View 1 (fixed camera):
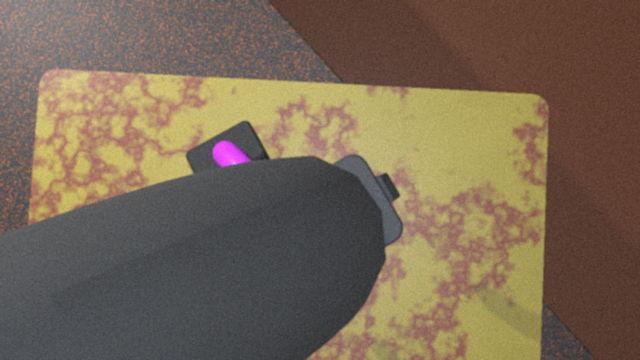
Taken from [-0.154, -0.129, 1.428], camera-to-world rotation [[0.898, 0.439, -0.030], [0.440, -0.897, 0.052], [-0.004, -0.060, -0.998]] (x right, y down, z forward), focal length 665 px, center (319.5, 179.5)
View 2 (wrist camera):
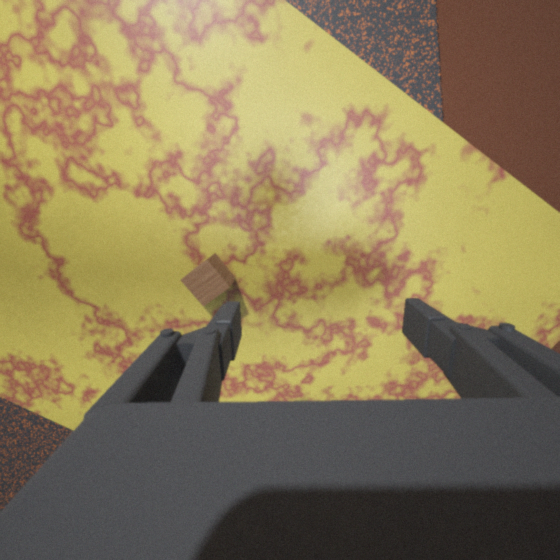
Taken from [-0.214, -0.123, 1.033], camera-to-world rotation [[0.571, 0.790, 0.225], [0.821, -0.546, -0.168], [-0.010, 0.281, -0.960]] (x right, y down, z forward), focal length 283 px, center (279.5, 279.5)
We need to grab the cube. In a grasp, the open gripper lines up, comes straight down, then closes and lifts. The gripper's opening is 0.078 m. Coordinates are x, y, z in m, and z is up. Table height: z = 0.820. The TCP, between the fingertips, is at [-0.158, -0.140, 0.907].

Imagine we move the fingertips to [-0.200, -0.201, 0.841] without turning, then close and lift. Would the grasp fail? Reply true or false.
false
